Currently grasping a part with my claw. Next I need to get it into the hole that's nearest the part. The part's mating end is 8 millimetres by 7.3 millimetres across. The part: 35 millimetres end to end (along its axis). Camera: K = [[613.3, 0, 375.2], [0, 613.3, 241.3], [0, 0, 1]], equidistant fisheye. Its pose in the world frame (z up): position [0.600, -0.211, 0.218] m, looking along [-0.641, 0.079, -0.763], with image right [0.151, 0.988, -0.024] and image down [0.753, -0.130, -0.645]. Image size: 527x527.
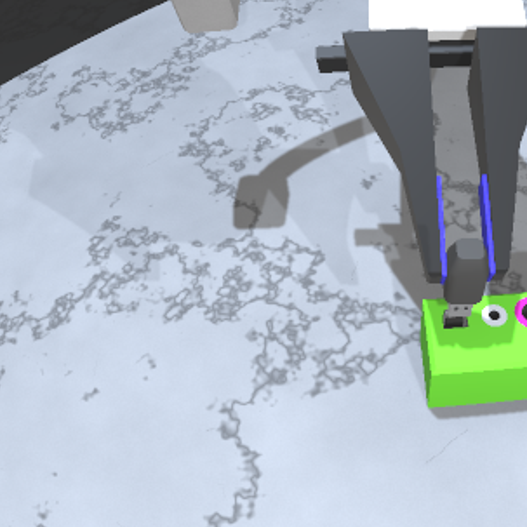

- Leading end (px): (458, 308)
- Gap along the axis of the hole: 6 mm
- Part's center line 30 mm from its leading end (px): (468, 258)
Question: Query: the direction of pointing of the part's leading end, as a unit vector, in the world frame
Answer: [-0.03, -0.02, -1.00]
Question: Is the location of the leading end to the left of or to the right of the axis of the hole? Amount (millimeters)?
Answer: Right, 1 mm
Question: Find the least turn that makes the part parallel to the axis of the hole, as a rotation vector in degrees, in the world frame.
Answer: [1, -2, 0]
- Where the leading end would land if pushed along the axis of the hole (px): (457, 318)
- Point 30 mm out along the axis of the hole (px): (462, 268)
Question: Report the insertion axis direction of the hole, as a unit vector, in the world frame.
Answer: [0.00, 0.00, -1.00]
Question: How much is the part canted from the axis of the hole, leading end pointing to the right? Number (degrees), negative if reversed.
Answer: -1.5
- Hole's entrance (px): (454, 318)
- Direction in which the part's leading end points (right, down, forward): [0.00, 0.63, 0.78]
